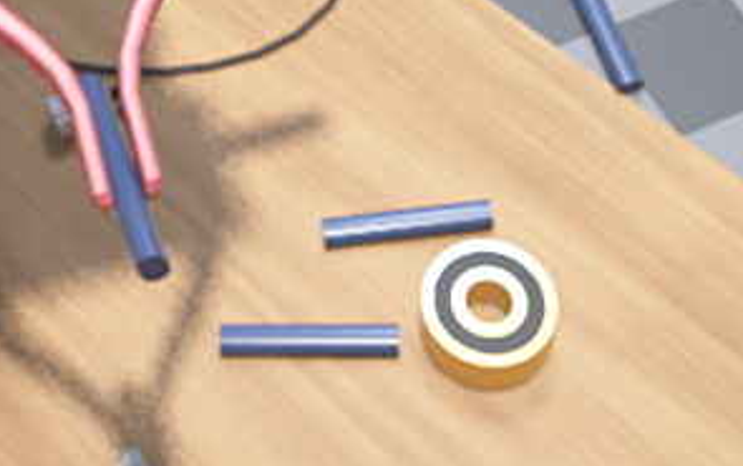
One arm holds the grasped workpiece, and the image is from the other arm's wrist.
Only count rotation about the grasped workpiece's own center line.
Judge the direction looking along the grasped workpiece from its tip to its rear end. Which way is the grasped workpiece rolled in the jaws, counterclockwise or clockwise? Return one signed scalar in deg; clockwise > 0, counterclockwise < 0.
-19
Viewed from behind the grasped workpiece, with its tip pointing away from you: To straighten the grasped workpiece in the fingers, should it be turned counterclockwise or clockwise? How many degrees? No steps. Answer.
19° counterclockwise
